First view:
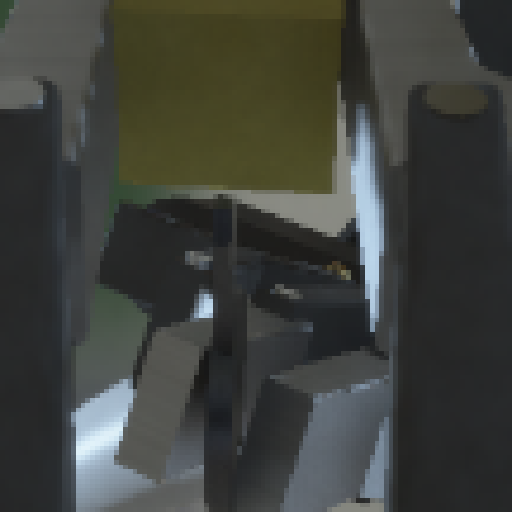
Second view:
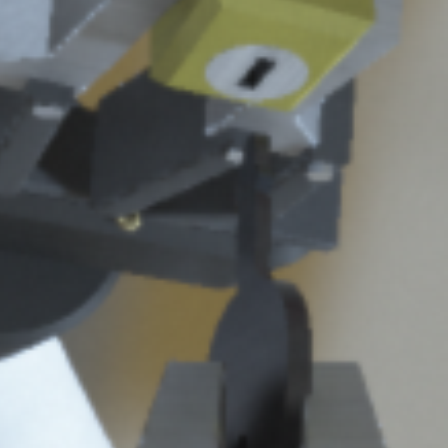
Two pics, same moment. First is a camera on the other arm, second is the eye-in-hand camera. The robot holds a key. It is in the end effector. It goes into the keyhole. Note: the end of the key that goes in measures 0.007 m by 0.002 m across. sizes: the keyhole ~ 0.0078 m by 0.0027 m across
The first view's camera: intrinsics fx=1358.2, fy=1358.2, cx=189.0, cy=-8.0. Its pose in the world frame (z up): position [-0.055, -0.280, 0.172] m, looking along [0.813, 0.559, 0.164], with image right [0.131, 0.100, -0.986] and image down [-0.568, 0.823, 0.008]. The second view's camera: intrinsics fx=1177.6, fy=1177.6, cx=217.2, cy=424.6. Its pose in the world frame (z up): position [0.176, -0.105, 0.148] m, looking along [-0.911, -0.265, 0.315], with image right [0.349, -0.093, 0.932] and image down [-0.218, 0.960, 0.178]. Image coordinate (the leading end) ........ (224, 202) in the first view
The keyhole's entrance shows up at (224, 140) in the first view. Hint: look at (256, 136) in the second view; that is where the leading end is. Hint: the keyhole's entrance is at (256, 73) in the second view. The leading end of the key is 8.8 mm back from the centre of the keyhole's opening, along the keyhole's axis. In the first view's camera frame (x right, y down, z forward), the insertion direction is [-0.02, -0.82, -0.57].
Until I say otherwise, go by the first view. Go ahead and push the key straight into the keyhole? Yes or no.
Yes. It's lined up and straight, so slide it straight in.
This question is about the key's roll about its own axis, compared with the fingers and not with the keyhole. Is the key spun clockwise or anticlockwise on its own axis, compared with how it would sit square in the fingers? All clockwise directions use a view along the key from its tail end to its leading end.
Clockwise
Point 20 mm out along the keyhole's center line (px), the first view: (226, 275)
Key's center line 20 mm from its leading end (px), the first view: (225, 328)
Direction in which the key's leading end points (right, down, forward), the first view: [-0.02, -0.82, -0.57]
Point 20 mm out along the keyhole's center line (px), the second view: (254, 219)
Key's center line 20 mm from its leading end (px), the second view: (254, 287)
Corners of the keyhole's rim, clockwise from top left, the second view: (259, 56), (279, 60), (254, 90), (234, 85)
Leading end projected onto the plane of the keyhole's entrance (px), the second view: (257, 73)
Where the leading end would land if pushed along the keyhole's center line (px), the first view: (223, 140)
